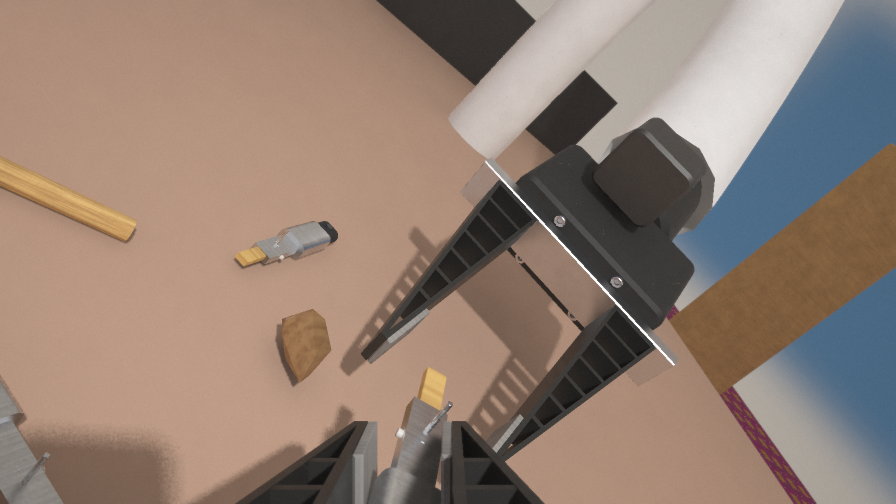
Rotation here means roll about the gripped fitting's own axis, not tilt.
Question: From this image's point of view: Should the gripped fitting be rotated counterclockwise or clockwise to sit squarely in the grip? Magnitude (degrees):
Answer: Counterclockwise, 32°
